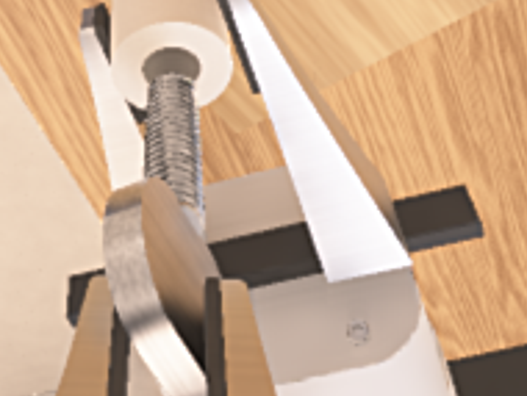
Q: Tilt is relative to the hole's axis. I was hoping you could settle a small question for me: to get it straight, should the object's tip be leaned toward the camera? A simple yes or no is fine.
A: Yes
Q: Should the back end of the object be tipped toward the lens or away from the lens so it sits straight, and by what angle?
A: Away from the lens, 7°
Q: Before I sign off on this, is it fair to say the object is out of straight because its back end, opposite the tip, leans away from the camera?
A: No
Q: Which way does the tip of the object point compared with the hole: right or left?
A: Right
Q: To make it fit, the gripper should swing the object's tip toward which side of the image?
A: Left
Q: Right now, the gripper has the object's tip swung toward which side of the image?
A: Right
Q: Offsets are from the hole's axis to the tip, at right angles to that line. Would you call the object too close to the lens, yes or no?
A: No
